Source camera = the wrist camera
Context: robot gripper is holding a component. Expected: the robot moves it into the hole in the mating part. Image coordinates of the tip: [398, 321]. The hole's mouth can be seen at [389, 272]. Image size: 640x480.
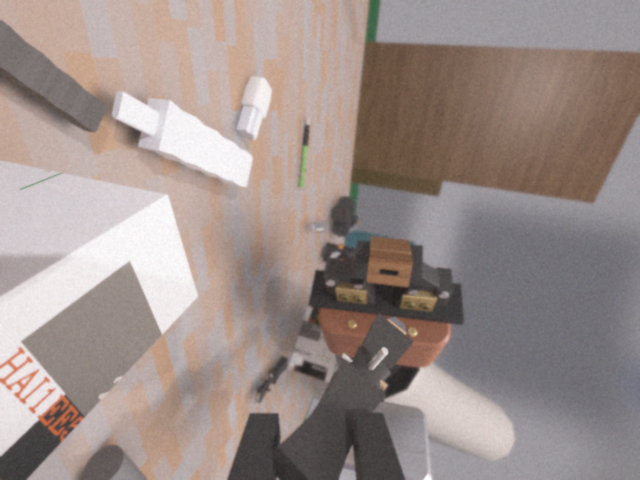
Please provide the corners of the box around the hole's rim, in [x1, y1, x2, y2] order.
[379, 268, 398, 276]

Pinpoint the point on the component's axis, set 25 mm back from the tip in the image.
[371, 364]

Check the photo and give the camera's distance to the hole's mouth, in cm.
13.9 cm

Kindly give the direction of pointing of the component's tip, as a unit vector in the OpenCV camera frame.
[0.51, -0.27, 0.81]

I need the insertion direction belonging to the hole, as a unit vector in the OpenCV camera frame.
[0.18, -0.42, 0.89]

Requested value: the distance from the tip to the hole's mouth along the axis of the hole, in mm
28.1

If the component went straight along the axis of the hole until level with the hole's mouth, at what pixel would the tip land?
[396, 279]

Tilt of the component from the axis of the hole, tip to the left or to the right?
right

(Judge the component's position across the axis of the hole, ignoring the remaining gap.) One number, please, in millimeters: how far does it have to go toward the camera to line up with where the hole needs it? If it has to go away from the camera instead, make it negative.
+3.4 mm

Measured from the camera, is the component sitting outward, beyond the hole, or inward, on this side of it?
Outward

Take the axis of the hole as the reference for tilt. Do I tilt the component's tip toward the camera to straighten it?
Yes.

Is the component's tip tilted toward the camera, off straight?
No.

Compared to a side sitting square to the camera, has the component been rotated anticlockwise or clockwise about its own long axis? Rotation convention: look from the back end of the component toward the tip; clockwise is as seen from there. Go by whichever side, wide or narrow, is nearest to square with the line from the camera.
clockwise

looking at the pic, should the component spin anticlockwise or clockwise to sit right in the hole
anticlockwise

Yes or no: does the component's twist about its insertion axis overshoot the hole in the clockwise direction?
Yes

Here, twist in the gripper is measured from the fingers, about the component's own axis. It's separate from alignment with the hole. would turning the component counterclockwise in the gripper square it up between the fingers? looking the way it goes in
yes

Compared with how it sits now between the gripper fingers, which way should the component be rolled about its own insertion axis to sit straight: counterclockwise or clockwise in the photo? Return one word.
counterclockwise
